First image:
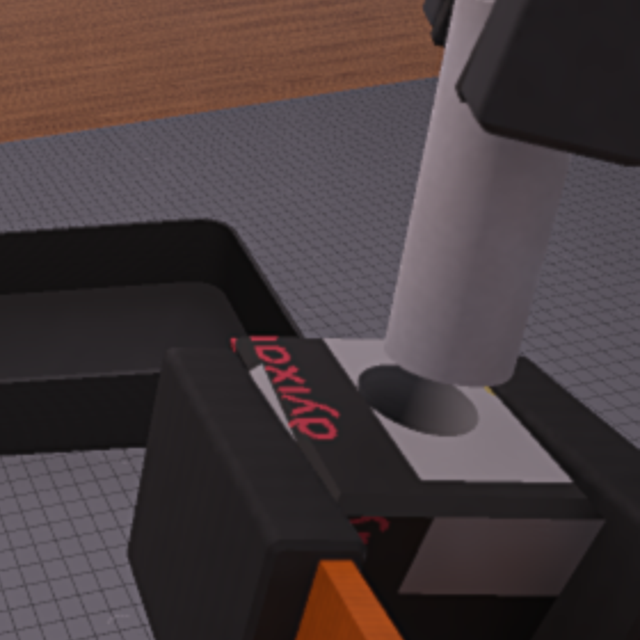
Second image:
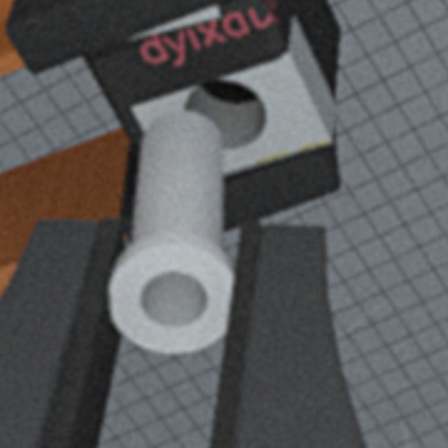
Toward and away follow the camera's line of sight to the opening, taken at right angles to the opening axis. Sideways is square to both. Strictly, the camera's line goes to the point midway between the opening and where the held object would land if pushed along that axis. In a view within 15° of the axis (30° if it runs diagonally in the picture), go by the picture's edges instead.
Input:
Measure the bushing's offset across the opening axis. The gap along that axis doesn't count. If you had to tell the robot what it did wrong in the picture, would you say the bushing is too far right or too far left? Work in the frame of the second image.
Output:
I'd say it's too far left.

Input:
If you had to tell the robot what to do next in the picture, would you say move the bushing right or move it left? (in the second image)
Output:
I'd say move it right.

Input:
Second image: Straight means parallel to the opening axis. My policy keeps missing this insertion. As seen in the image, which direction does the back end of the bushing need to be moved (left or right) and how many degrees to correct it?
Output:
Left, 5 degrees

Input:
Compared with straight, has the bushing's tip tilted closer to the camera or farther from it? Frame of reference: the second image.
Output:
Farther from the camera.
